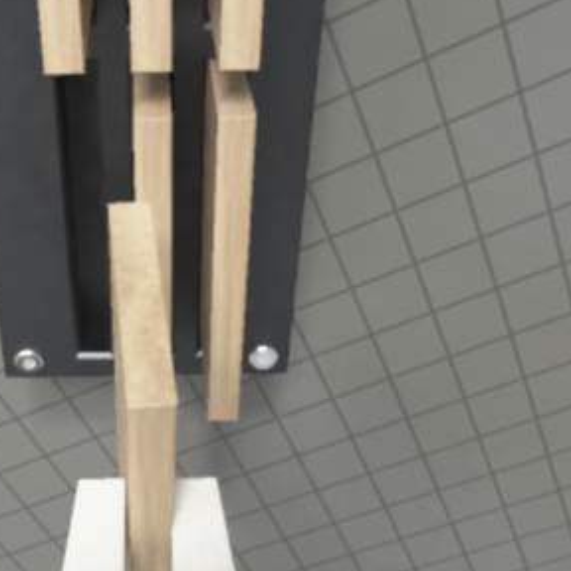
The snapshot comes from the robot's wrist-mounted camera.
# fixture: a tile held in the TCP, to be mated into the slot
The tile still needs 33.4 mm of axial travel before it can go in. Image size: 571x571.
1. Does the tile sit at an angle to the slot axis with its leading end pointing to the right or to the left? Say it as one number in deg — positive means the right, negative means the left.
-5

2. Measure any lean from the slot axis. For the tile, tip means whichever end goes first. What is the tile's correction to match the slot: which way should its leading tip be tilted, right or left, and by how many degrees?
Right, 5 degrees

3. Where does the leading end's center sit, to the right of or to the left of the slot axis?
Right

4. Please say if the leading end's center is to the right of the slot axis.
Yes

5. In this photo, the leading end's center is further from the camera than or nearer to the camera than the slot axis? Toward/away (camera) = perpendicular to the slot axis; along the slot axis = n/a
Further

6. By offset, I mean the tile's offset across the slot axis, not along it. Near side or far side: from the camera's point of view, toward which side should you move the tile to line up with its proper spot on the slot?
Near side

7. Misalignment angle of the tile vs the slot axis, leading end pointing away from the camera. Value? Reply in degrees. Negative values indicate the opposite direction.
-9

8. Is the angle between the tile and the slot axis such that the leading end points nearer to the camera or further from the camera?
Nearer

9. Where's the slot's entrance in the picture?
(85,225)

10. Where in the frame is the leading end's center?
(131,352)

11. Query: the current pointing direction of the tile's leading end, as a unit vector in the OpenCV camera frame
[-0.08, -0.75, 0.66]

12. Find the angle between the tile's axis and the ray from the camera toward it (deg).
48

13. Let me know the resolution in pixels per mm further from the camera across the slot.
4.7

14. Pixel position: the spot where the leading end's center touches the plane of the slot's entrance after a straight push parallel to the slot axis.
(132,242)
